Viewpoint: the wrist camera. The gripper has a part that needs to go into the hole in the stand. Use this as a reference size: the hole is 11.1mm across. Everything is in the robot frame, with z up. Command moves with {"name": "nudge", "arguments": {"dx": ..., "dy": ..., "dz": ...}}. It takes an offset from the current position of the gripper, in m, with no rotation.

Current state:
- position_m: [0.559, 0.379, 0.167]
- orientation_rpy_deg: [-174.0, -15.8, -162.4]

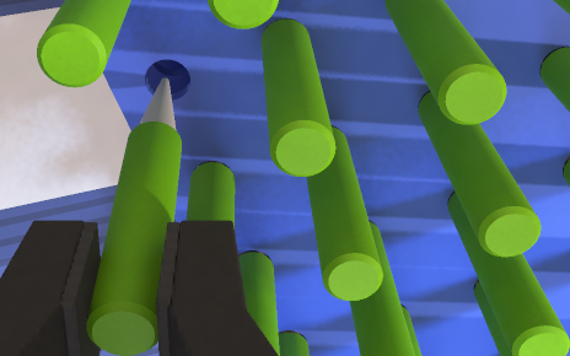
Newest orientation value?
[-174.0, -15.8, -162.4]
